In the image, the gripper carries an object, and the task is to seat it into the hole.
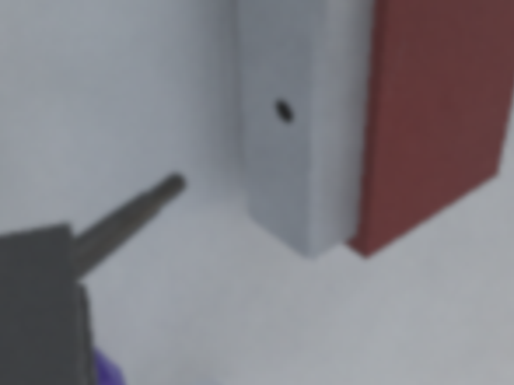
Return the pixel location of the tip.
(179, 181)
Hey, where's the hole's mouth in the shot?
(284, 111)
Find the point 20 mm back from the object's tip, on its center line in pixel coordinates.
(99, 241)
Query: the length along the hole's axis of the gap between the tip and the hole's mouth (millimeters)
23.5 mm
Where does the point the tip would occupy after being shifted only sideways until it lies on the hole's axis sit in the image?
(178, 173)
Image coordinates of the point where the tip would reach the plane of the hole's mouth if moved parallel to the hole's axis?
(284, 119)
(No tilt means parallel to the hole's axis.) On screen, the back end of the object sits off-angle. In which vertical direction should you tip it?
Up
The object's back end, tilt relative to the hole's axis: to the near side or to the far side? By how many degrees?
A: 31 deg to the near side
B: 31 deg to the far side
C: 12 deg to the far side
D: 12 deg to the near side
D
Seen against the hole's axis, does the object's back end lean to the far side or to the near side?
Near side
